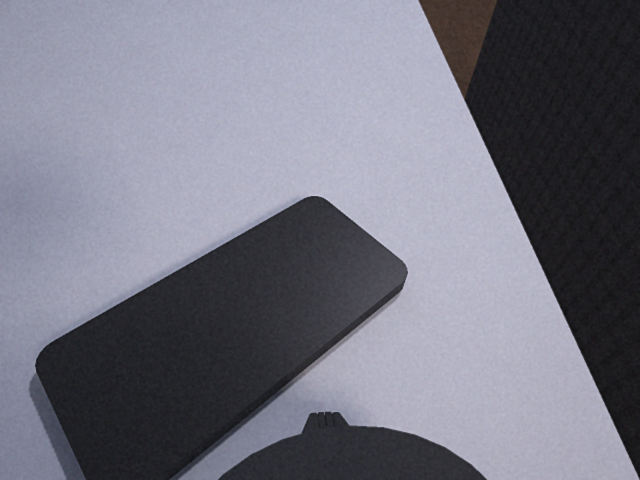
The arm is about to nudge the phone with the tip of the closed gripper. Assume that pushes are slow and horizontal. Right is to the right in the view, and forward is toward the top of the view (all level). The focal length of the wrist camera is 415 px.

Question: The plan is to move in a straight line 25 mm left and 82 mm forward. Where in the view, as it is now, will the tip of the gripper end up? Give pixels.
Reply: (272, 252)

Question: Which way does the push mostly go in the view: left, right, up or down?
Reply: up

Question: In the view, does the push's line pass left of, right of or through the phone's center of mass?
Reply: Right of it

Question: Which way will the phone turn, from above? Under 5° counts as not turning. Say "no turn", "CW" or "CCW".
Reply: CCW

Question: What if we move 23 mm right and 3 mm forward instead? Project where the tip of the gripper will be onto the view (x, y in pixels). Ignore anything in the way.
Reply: (385, 418)

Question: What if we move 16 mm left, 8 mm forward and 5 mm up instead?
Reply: (282, 399)

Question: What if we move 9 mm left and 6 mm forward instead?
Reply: (300, 408)
